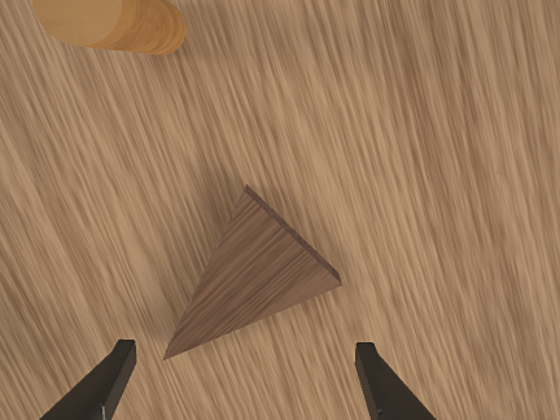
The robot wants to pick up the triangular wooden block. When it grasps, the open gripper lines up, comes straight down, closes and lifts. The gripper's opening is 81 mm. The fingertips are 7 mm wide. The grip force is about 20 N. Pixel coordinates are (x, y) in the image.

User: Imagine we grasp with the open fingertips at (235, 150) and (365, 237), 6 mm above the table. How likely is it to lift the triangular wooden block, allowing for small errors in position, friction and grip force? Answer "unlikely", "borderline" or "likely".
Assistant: unlikely
